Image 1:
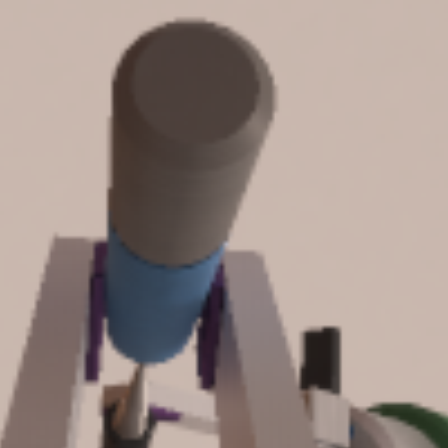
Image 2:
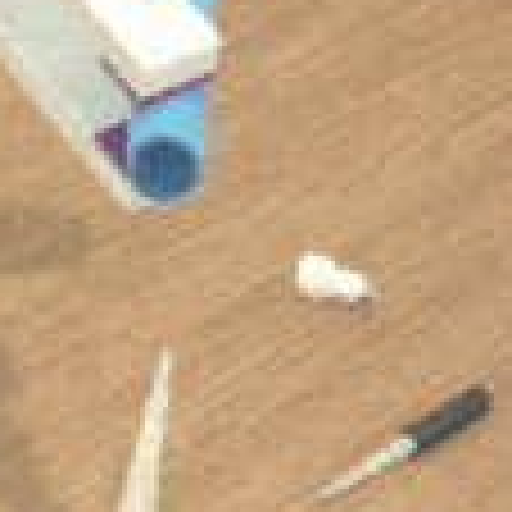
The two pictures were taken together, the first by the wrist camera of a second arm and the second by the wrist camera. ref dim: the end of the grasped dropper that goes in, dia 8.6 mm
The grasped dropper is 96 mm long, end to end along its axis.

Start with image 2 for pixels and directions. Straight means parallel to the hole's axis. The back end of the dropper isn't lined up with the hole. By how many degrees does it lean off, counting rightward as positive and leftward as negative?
-6°
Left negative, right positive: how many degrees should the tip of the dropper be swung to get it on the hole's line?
-6°
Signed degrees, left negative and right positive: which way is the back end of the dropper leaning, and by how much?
-6°
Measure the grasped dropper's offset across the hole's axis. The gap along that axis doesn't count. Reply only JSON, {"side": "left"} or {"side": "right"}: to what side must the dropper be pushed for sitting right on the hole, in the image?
{"side": "left"}
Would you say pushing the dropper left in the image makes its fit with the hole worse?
No
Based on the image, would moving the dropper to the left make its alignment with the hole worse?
No
